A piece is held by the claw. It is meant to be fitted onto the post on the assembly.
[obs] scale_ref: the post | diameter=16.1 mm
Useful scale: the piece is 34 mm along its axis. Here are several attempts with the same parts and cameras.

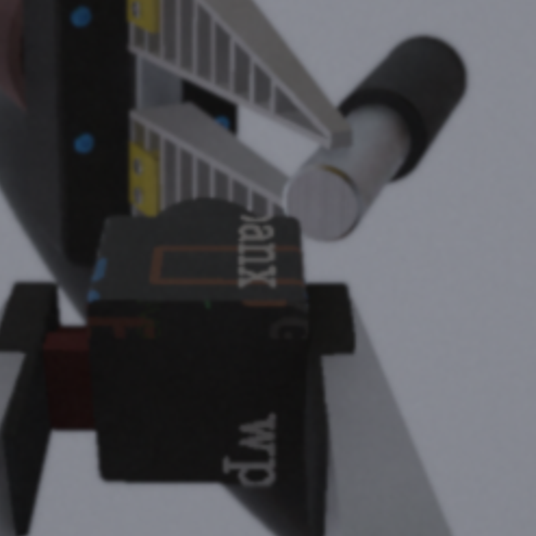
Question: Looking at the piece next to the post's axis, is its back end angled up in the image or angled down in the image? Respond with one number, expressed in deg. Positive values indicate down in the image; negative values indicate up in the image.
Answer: 5.5
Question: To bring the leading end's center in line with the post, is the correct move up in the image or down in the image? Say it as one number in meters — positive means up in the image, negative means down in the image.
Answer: -0.0126
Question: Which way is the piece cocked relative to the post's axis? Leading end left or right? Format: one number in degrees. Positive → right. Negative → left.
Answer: -18.9
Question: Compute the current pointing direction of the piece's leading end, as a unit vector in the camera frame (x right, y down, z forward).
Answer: [0.00, -0.38, 0.93]

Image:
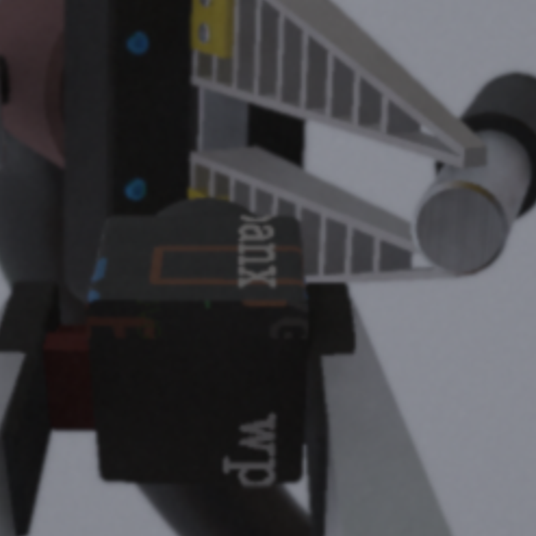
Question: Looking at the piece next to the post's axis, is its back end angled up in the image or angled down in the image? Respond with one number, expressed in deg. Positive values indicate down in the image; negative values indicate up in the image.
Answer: 11.6
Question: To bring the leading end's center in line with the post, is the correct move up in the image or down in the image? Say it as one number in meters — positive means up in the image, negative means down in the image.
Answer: -0.0009
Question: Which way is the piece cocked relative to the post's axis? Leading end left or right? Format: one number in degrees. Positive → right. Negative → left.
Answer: -17.1
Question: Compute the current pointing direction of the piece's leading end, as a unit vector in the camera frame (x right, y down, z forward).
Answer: [0.00, -0.38, 0.93]

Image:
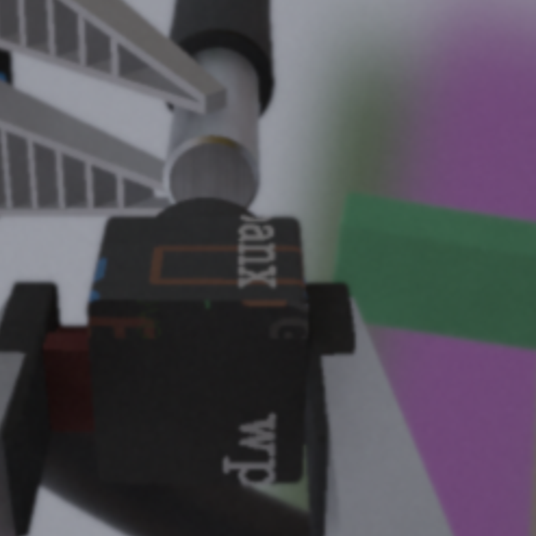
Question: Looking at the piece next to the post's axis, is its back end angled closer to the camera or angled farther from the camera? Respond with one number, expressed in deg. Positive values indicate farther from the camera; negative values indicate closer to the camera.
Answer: 0.0
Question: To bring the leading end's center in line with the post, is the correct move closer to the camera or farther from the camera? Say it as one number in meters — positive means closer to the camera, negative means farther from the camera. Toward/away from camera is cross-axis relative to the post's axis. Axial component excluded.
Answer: 0.0000
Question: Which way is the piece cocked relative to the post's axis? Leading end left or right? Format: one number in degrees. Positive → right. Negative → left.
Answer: 0.0
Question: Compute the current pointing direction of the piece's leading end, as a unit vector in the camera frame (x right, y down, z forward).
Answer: [0.00, -0.38, 0.93]

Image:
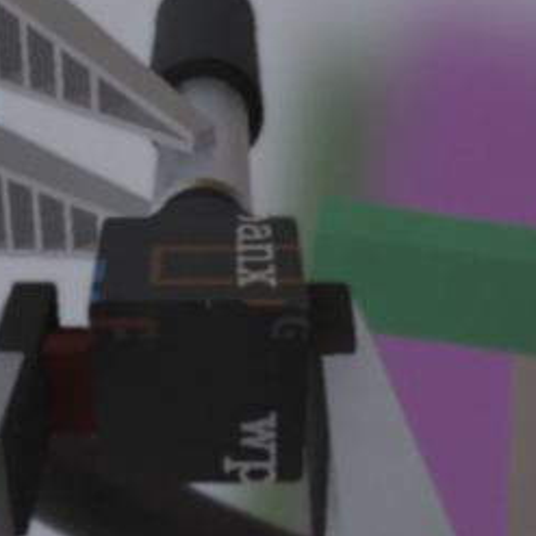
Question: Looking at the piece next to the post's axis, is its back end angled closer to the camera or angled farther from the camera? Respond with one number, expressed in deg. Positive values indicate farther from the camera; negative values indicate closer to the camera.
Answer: 0.0
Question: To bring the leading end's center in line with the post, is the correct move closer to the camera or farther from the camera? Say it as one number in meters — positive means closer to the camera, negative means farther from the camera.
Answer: 0.0000
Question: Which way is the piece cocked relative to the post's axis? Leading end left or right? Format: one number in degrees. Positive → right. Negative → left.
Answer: 0.0
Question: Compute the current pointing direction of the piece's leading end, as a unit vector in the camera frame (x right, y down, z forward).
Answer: [-0.03, -0.38, 0.92]

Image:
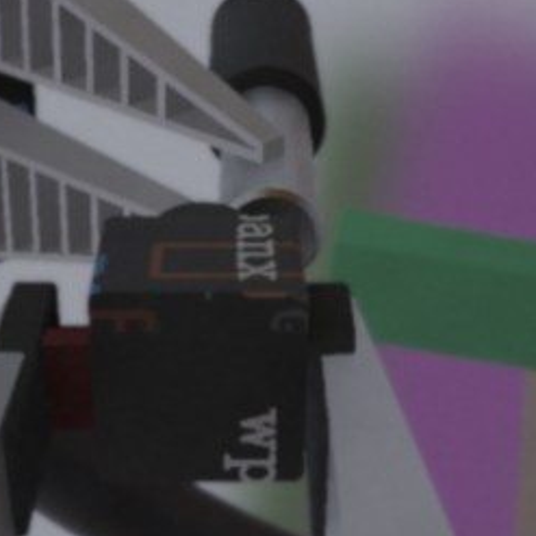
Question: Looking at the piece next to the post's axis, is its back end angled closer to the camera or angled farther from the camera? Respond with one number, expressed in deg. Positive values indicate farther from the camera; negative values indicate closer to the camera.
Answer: -2.2
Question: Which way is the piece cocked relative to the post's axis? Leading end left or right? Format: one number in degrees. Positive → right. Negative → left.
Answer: -0.8
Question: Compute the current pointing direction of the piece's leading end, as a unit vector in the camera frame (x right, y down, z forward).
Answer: [-0.02, -0.34, 0.94]

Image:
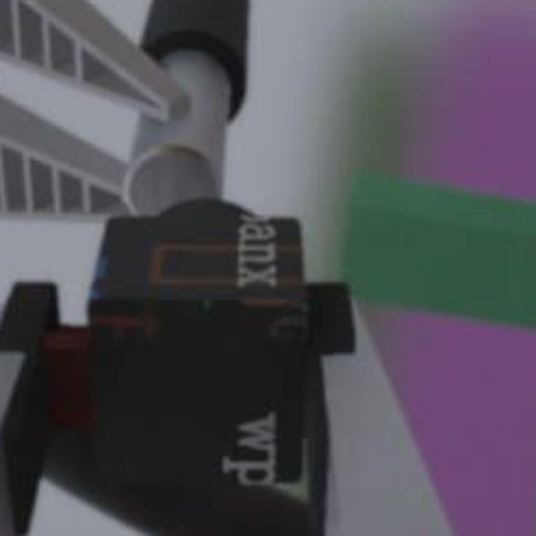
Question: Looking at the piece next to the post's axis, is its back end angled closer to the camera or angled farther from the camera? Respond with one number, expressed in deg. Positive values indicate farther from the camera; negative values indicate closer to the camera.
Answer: -1.5
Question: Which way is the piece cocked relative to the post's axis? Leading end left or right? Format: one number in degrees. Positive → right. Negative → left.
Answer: -0.3
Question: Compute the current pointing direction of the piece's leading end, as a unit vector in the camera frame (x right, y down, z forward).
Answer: [0.00, -0.37, 0.93]

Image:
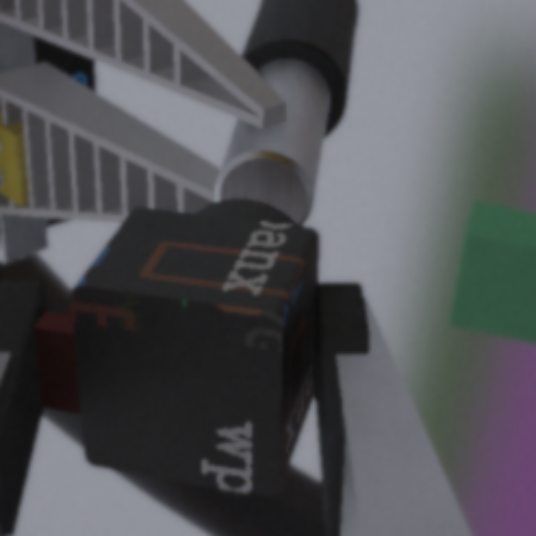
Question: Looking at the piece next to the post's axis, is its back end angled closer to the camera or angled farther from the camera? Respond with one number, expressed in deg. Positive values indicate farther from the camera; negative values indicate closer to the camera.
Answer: 1.7
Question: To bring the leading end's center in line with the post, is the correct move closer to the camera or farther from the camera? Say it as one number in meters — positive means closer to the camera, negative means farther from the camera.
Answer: -0.0001
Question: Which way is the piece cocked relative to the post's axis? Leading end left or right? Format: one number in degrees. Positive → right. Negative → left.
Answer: 7.3
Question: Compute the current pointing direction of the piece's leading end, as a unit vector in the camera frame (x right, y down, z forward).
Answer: [0.25, -0.37, 0.90]

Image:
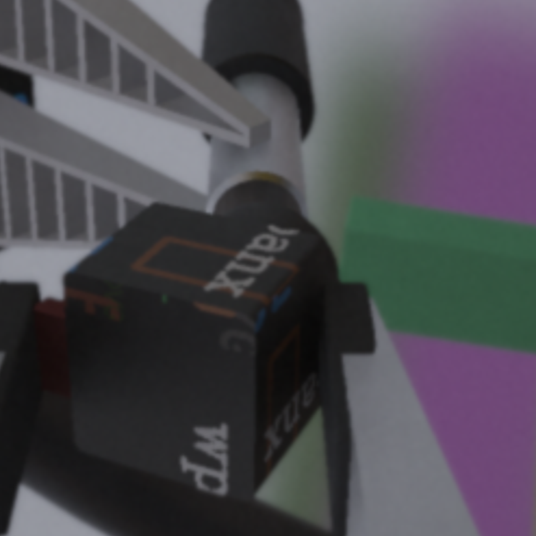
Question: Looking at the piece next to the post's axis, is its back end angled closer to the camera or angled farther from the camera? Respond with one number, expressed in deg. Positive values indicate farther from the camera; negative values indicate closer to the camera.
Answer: -1.2
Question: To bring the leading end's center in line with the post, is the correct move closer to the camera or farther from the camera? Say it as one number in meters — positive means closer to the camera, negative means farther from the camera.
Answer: -0.0004
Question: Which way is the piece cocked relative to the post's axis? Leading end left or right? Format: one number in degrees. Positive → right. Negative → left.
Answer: 25.0
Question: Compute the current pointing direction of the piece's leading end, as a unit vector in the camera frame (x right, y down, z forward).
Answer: [0.42, -0.34, 0.84]
